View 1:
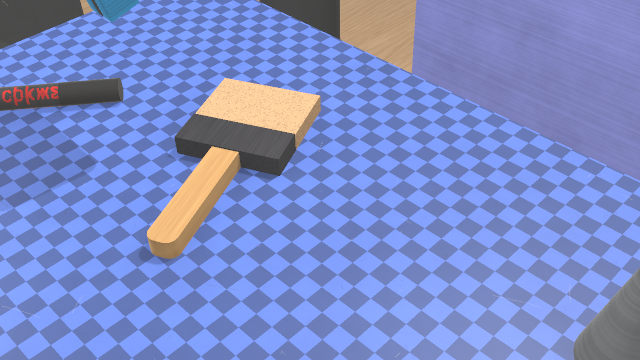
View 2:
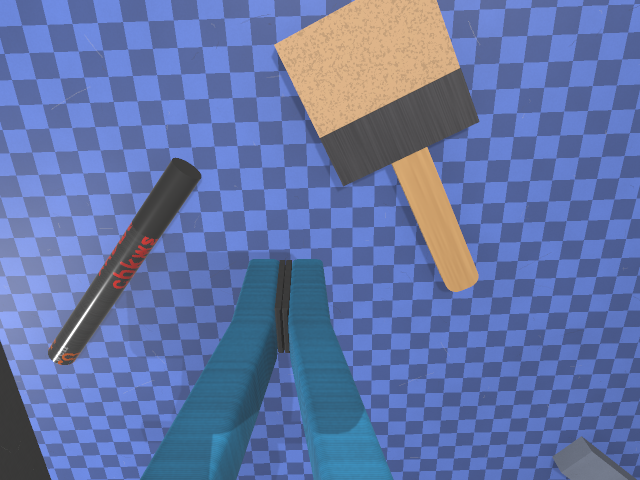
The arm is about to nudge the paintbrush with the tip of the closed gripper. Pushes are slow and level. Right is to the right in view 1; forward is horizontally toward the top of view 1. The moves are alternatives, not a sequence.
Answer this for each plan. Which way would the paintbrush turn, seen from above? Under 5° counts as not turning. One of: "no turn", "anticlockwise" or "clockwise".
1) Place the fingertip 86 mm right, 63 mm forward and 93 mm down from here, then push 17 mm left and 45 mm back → no turn
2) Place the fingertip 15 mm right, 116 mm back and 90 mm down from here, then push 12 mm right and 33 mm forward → no turn
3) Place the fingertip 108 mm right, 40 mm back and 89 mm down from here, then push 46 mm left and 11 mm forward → clockwise
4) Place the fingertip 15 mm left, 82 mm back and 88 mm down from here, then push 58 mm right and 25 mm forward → anticlockwise
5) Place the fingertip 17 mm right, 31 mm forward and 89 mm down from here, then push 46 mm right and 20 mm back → clockwise
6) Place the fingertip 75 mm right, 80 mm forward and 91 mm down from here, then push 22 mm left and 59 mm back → anticlockwise
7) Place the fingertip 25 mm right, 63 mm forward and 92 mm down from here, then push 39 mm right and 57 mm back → clockwise
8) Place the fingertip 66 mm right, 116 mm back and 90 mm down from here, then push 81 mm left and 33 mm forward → clockwise
